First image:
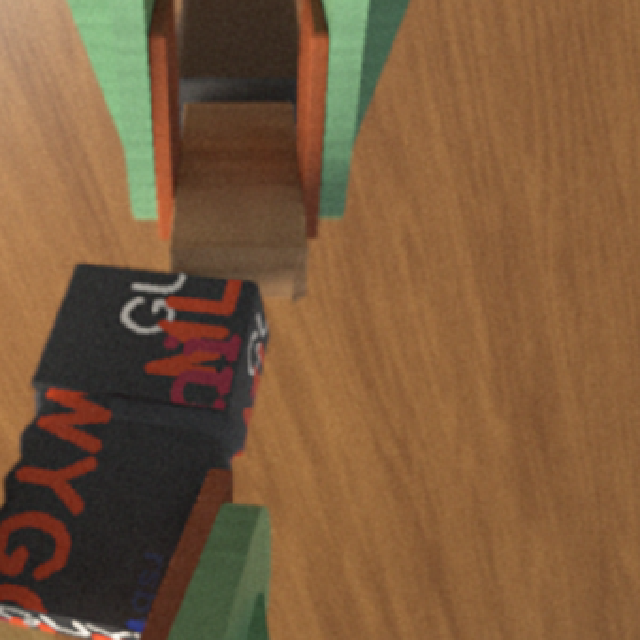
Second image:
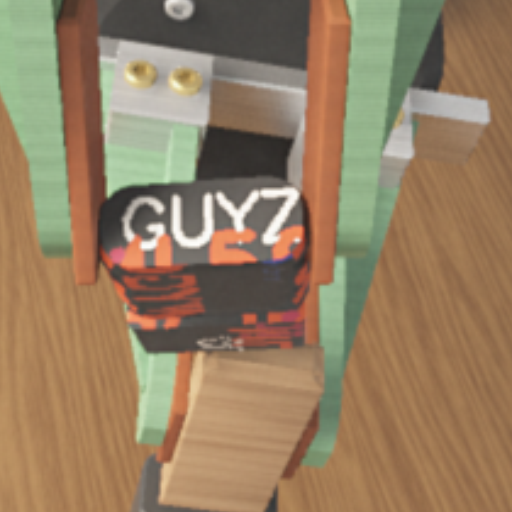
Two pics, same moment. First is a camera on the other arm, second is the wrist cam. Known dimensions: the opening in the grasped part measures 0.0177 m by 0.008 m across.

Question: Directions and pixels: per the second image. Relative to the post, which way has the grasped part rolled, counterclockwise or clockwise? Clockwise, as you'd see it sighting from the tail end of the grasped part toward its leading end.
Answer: Counterclockwise
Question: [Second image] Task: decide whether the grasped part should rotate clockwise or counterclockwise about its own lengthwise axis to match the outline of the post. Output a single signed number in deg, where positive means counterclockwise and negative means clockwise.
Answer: -6.0
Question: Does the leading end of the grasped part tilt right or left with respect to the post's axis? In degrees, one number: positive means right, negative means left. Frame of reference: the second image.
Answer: +6.9
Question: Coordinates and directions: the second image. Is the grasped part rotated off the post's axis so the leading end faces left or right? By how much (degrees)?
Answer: Right, 6.9 deg
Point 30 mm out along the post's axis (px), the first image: (238, 465)
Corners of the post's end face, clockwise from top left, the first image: (172, 261), (304, 261), (302, 304), (174, 304)
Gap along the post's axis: 6.2 mm
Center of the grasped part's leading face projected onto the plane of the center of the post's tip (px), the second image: (214, 332)
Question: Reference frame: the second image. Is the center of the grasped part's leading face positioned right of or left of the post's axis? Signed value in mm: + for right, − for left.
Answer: -7.9
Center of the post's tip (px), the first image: (238, 283)
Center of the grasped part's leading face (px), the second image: (222, 307)
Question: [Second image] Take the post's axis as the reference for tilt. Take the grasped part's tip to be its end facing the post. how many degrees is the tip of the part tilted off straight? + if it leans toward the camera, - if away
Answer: -23.9°
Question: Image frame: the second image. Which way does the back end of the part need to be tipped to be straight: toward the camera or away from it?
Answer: The back end needs to be tipped away from the camera.
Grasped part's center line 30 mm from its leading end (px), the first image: (98, 550)
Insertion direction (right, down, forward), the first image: [0.00, -0.56, 0.83]
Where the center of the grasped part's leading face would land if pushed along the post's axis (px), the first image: (177, 268)
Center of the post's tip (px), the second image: (266, 353)
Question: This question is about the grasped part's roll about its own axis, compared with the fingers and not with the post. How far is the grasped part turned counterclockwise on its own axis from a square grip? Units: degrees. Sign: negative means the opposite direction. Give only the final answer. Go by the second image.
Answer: +1.6
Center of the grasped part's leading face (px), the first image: (174, 299)
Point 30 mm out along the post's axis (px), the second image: (319, 221)
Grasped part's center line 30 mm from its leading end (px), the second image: (205, 242)
